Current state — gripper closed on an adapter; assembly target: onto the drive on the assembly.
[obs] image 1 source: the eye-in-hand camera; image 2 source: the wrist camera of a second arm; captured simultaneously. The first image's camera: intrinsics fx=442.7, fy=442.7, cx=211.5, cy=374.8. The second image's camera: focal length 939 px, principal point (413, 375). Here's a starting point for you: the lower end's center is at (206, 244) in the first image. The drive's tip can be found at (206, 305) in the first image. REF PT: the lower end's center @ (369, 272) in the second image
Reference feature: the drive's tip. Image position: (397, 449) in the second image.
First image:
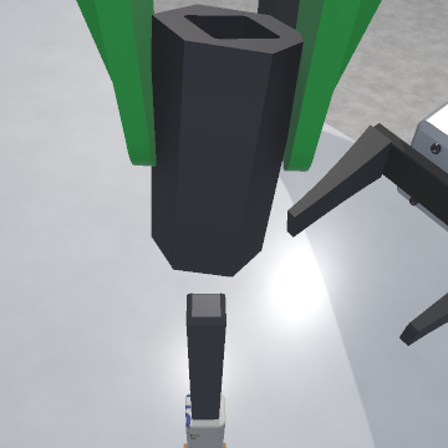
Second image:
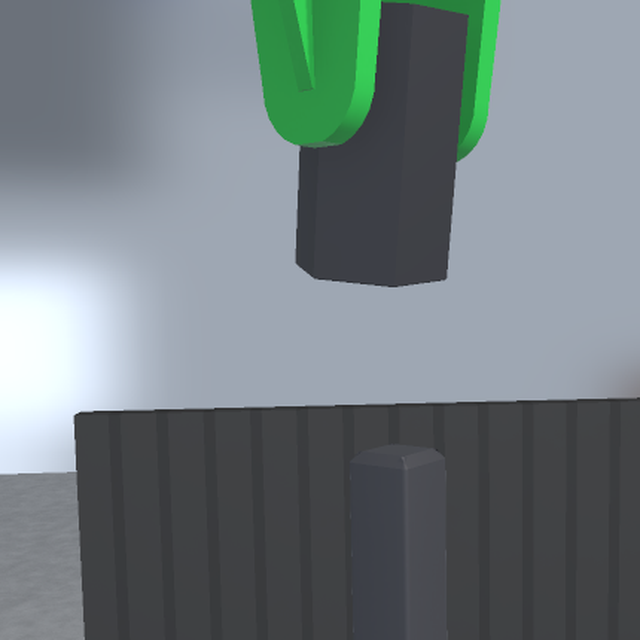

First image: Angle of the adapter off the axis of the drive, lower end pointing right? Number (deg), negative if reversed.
-5
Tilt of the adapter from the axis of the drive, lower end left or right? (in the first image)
Left
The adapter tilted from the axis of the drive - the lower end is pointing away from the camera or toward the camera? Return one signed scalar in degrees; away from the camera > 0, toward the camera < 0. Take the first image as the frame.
-10
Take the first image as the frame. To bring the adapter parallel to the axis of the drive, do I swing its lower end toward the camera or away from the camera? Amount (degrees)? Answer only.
Away, 10 deg
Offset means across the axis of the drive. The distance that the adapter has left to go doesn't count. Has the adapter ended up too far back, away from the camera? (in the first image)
No
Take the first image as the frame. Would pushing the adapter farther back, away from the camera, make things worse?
No
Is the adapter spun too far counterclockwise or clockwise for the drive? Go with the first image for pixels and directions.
Counterclockwise
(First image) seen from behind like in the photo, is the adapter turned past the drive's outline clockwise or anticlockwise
anticlockwise
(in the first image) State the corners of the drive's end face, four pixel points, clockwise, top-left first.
(189, 292), (222, 292), (223, 318), (189, 318)
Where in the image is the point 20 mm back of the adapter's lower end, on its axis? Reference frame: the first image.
(215, 164)
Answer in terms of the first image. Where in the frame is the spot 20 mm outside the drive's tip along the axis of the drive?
(206, 260)
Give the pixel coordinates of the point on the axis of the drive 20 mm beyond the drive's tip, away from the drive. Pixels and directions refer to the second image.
(396, 337)
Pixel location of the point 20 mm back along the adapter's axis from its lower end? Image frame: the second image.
(376, 157)
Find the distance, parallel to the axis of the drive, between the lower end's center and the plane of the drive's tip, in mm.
31 mm
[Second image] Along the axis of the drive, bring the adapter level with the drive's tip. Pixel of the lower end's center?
(372, 446)
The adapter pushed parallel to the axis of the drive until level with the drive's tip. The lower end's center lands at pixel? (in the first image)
(205, 319)
